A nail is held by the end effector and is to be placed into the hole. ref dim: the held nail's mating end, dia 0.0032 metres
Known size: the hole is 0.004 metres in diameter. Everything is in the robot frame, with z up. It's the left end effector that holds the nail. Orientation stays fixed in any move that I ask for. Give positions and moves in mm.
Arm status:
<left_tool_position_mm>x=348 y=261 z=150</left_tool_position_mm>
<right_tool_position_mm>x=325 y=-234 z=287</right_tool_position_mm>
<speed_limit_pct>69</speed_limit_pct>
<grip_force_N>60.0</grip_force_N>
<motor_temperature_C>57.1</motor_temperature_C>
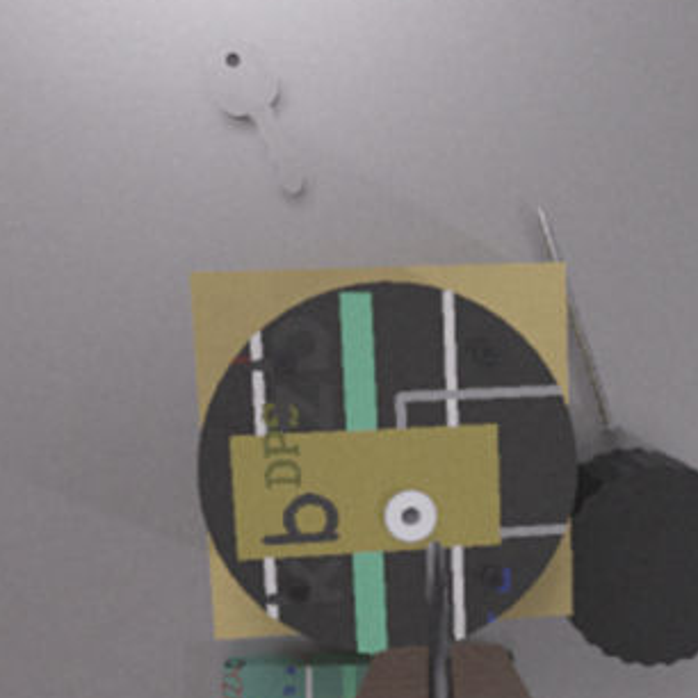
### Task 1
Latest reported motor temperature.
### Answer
57.1 C

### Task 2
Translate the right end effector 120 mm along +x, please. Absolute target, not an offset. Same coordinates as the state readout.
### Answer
x=445 y=-234 z=287
